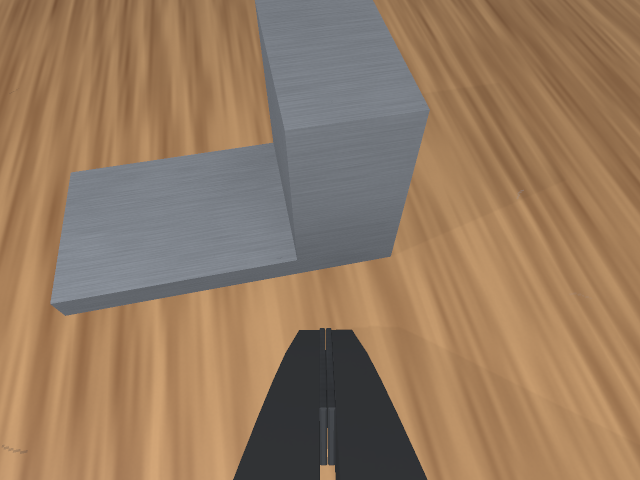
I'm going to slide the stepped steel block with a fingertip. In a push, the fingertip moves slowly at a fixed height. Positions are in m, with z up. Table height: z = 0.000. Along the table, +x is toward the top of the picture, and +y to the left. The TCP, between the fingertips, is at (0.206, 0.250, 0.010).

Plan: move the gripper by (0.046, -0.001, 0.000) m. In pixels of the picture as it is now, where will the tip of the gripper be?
(326, 225)

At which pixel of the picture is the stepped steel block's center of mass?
(289, 162)

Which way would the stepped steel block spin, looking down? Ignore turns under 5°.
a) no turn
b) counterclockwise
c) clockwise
b

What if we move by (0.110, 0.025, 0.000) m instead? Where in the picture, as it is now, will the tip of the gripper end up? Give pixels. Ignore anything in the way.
(267, 107)
